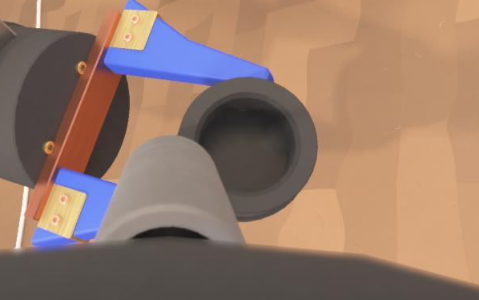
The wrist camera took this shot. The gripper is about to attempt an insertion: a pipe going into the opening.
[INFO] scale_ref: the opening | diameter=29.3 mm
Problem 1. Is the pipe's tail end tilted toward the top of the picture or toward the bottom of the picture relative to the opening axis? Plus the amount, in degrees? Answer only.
20.8° down
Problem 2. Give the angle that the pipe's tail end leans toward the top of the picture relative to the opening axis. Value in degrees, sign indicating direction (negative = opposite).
-20.8
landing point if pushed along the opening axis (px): (170, 184)
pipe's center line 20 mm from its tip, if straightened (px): (166, 173)
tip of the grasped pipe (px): (170, 182)
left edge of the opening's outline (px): (198, 143)
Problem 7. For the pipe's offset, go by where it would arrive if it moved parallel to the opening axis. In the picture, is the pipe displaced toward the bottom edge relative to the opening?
Yes
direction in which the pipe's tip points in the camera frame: [0.01, -0.19, 0.98]
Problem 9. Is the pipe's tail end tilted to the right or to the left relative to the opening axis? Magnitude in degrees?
2.1° right
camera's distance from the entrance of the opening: 15.7 cm
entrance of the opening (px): (247, 143)
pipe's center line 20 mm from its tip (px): (169, 201)
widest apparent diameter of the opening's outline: 98 px
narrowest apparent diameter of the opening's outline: 95 px
